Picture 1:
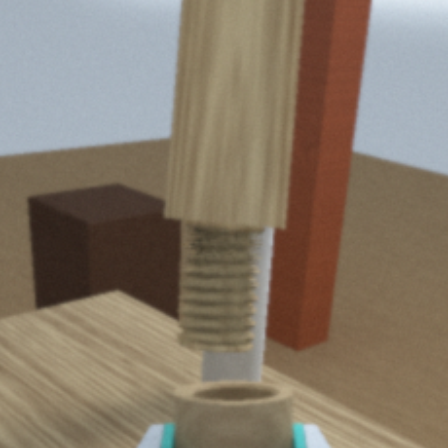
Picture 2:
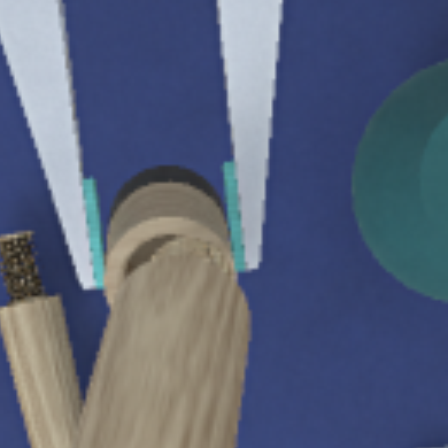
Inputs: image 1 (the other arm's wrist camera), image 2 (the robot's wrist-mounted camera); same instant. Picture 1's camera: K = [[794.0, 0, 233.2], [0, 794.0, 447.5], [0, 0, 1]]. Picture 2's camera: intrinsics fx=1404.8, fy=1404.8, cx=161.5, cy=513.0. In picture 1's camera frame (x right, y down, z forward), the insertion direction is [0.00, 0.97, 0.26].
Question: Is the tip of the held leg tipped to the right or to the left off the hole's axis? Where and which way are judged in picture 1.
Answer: Left
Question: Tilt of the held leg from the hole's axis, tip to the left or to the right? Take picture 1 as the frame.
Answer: Left
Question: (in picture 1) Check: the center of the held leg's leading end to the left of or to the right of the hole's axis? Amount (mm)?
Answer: 3.8 mm left
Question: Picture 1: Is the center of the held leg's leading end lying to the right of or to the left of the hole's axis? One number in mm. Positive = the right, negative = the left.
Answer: -3.8
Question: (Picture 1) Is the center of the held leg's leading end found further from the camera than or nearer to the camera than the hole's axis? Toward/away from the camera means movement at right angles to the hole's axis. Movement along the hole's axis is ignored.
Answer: Nearer
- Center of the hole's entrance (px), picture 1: x=233, y=391
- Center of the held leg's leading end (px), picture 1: x=214, y=346
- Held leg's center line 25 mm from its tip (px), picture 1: x=225, y=216
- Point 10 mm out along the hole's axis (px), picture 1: x=233, y=343
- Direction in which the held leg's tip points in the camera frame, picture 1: [-0.09, 0.96, 0.28]
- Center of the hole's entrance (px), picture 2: x=169, y=281
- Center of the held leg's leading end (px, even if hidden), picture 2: x=189, y=278
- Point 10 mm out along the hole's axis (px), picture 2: x=170, y=299
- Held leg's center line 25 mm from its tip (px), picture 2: x=179, y=325
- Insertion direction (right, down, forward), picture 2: [-0.01, -0.47, 0.88]
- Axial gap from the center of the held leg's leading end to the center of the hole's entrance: 9.9 mm
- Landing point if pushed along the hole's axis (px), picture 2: x=188, y=261
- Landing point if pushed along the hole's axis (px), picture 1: x=215, y=394
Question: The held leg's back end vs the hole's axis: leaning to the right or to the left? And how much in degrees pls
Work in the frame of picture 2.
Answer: 5° left
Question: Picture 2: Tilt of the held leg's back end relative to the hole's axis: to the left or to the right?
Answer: Left
